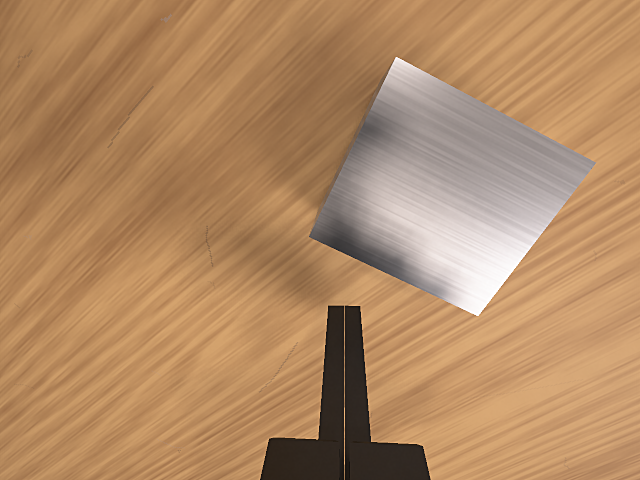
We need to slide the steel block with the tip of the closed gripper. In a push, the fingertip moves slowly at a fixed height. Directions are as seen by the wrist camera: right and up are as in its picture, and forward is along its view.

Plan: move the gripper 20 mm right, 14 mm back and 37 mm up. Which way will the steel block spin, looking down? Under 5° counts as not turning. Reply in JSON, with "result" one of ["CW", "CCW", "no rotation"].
{"result": "no rotation"}

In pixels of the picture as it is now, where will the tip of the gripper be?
(401, 236)

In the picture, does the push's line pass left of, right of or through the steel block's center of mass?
Through it

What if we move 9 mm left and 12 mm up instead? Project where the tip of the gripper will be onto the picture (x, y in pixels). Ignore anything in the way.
(321, 296)

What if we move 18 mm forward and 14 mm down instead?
(341, 344)

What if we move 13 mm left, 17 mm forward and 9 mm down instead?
(312, 335)
